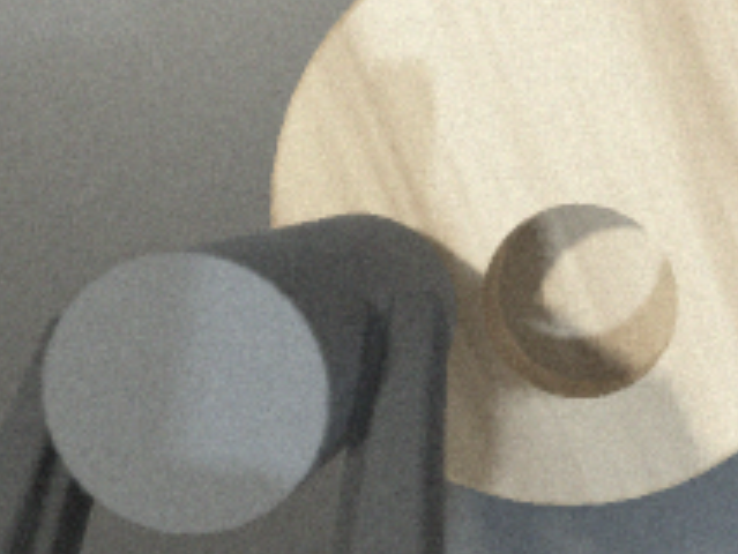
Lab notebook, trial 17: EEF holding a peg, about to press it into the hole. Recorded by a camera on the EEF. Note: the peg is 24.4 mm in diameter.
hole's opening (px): [580, 301]
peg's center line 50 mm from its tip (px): [238, 368]
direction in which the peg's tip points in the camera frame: [0.00, -0.13, 0.99]
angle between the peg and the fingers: 42 deg
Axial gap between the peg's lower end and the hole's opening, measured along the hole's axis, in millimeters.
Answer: Hard to tell from nearly end-on: probably 0 to 22 mm. A side view would settle it.
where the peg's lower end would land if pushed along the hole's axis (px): [370, 305]
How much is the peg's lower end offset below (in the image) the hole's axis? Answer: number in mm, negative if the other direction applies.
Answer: 0.5
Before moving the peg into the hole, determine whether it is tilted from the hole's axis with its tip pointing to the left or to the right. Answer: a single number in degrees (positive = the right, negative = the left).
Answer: 0
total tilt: 0 deg
